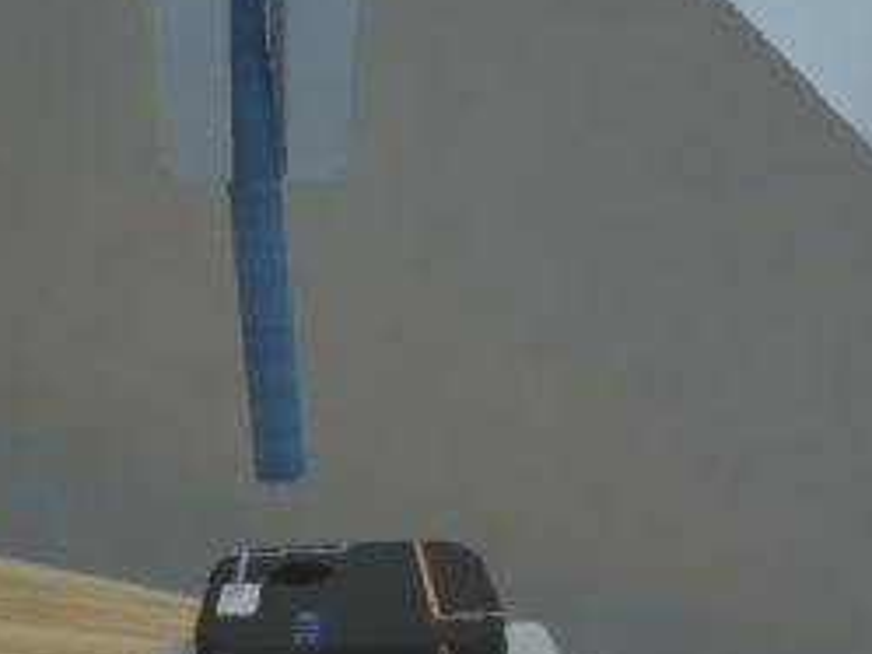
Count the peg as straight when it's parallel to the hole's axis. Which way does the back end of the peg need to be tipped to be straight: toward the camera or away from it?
The back end needs to be tipped toward the camera.

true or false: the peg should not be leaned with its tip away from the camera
false

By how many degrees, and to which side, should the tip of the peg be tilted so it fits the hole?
2° to the left

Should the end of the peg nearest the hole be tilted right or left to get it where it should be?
left

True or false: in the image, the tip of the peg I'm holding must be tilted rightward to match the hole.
False

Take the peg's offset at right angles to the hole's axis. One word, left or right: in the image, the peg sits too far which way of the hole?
left

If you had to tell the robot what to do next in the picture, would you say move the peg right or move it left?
I'd say move it right.

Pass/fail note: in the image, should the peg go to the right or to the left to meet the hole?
To the right
